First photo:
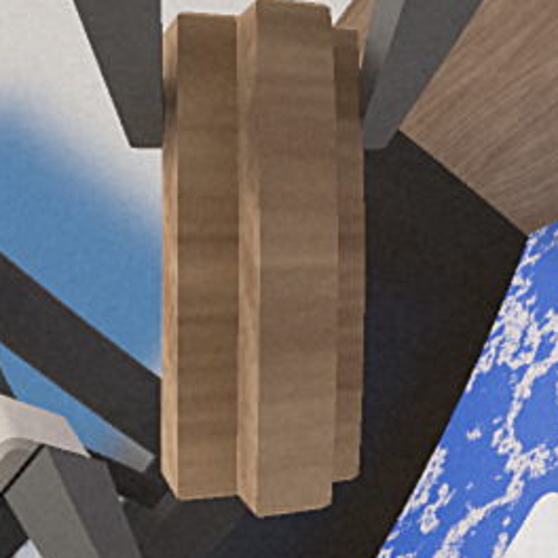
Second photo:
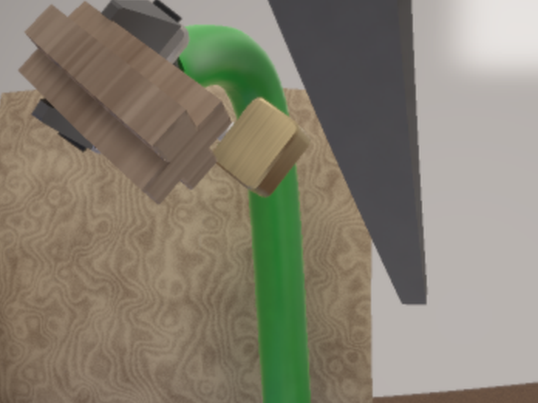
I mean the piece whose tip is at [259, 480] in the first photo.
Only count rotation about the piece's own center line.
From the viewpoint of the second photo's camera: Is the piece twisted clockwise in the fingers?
Yes
